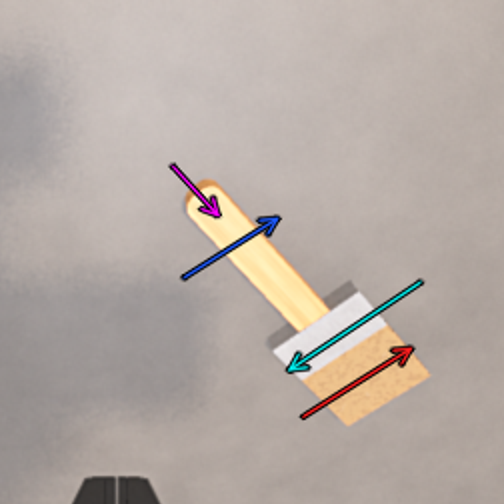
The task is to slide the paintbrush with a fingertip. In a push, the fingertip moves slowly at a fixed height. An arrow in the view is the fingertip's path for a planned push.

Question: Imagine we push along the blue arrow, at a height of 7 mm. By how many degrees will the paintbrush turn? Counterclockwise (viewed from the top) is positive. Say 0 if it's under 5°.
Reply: -21
